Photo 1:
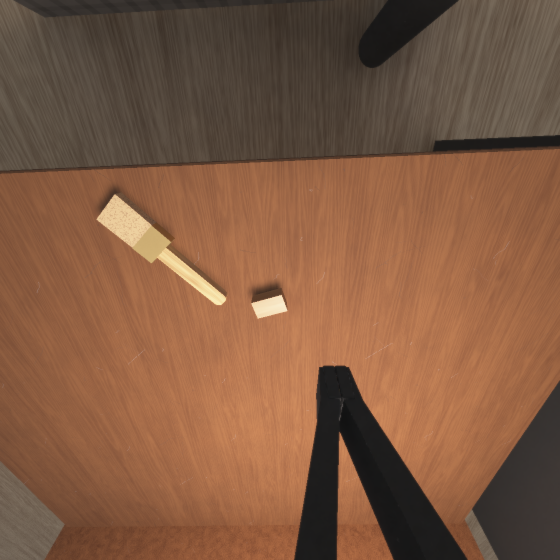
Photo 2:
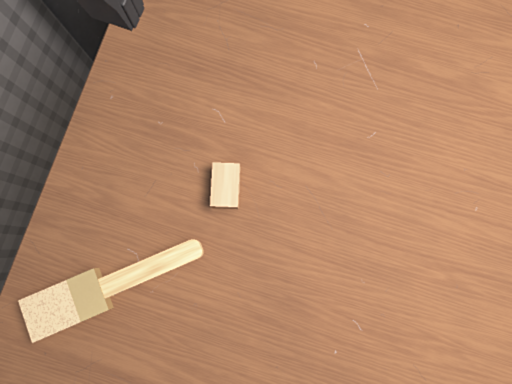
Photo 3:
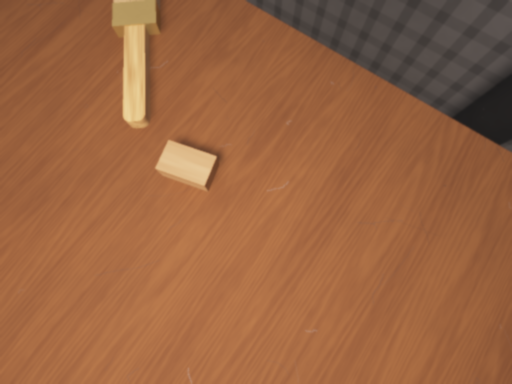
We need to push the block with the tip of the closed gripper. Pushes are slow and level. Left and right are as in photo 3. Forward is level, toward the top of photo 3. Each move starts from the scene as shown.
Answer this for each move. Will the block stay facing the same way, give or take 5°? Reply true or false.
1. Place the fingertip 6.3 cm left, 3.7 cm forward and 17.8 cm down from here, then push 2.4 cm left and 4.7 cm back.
false
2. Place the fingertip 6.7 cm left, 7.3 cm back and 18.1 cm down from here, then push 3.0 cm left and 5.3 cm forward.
false
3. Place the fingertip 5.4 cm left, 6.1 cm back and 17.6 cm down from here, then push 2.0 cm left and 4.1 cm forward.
false
